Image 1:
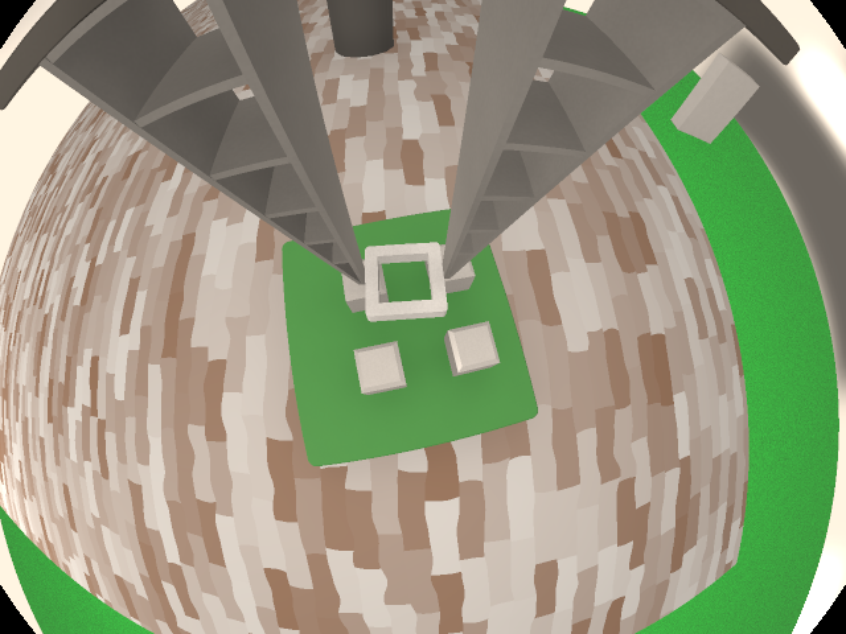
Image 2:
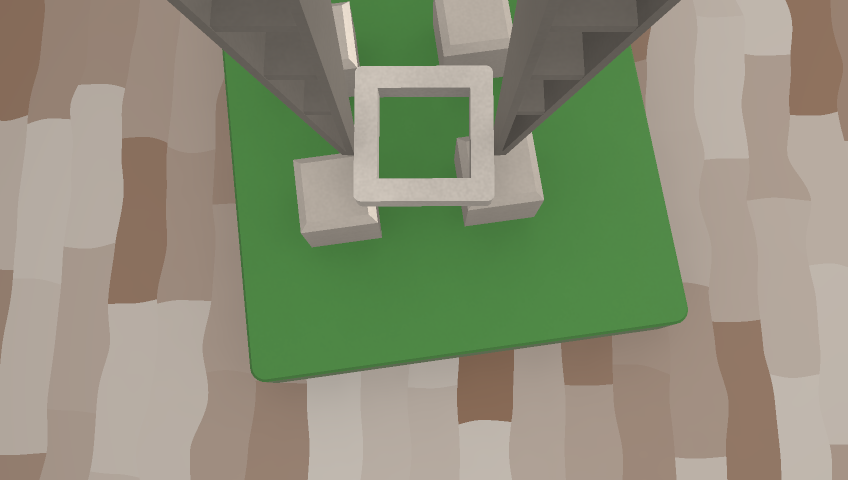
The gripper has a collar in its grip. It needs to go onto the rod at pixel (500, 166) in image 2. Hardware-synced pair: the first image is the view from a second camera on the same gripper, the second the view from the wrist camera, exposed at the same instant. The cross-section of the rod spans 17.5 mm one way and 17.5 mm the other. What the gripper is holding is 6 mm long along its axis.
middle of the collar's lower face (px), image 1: [404, 284]
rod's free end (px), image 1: [362, 276]
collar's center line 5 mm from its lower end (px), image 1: [404, 278]
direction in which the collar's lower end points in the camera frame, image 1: [-0.03, 0.35, 0.94]
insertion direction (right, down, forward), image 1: [-0.03, 0.28, 0.96]
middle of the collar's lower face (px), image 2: [424, 140]
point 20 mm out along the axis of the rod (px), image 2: [510, 135]
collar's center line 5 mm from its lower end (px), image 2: [423, 134]
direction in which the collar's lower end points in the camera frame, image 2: [0.01, 0.14, 0.99]
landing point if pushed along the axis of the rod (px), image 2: [424, 143]
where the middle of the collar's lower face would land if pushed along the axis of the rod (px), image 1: [404, 285]

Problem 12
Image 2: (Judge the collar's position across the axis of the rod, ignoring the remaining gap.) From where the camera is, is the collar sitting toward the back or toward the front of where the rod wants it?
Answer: back

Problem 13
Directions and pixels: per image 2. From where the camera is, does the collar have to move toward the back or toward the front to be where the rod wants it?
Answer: front

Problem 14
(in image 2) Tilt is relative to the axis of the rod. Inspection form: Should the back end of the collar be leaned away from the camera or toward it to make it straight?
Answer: The back end should be leaned 4° away from the camera.

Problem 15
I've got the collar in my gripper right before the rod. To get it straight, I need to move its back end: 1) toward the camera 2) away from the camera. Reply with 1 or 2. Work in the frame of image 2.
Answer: 2

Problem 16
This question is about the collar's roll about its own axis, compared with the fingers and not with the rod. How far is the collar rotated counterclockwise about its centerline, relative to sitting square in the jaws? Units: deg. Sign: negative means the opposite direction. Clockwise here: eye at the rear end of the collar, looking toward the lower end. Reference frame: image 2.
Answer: 0

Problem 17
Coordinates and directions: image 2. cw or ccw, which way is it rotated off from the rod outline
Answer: cw
